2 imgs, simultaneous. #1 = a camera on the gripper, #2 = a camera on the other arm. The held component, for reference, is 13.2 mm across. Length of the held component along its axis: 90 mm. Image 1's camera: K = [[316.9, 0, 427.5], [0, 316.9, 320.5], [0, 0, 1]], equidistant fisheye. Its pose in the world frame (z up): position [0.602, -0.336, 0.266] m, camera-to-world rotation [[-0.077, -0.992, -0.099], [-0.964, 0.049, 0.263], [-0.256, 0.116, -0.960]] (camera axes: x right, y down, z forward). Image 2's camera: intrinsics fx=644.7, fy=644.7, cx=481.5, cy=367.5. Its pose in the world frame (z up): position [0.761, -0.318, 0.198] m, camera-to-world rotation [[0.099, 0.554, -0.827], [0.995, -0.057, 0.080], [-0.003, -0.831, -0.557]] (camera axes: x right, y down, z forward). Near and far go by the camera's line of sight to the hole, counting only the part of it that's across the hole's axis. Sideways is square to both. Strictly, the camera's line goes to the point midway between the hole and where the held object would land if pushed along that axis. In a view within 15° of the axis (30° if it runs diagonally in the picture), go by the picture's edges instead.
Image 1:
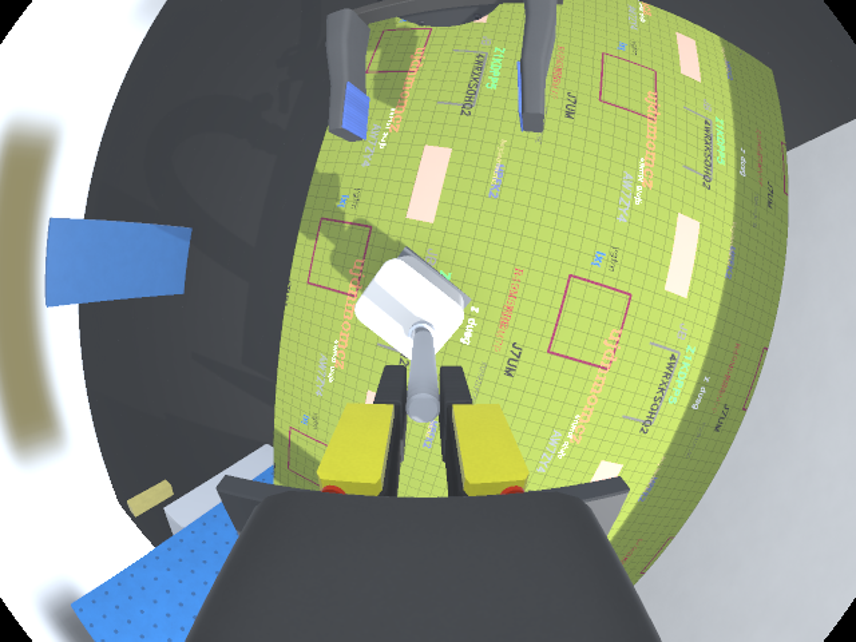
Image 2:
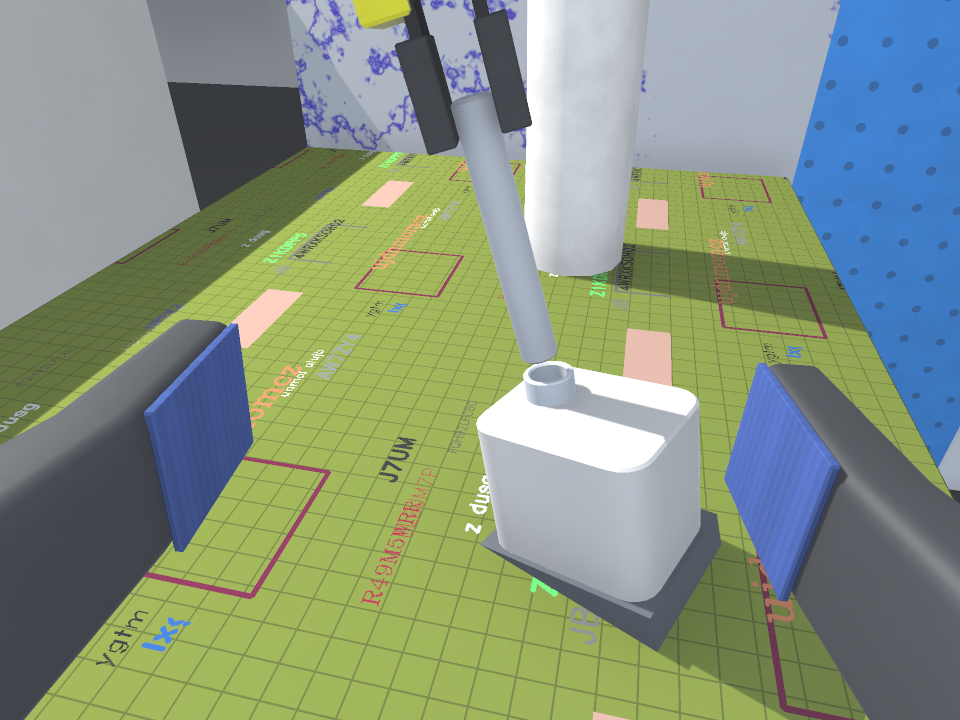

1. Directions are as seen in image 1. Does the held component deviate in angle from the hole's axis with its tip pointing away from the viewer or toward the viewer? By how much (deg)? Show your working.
Tip at [423, 340]
50 mm back along its center line: [423, 370]
If it were straight, that would be at [411, 370]
The difference has a component of 4.1 px toward the viewer
At about 1.84 px/mm, that's 4.1 / 1.84 = 2.2 mm
Its rear end leans asin(2.2 / 50) = 3° that way, so its tip points away from the viewer
Answer: 3° away
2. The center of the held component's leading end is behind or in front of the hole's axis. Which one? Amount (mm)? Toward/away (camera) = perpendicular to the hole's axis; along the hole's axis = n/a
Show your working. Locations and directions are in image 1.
Image 1: tip at [423, 340], hole at [421, 337]
Image 2: tip at [540, 356], hole at [548, 372]
Let g be the gap along the axis, d the offset away from image 1's camera, and s the offset to the right in image 1
s ≈ 1.9 mm
In image 1 it looks 1.2 mm out along the axis: 0.31 g + 0.95 d - 0.01 s = 1.2
In image 2 it looks 5.9 mm out along the axis: 0.89 g + 0.44 d + 0.16 s = 5.9
Solving: g = 6.7 mm, d = -0.9 mm
Answer: 0.9 mm in front
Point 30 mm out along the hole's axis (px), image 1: [414, 352]
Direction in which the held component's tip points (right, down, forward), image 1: [-0.01, -0.24, 0.97]
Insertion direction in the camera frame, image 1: [0.10, -0.24, 0.97]
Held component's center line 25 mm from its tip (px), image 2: [523, 293]
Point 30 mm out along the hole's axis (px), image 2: [538, 295]
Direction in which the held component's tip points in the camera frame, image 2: [0.27, 0.86, 0.43]
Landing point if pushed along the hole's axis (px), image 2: [542, 373]
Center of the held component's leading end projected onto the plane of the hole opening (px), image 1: [424, 336]
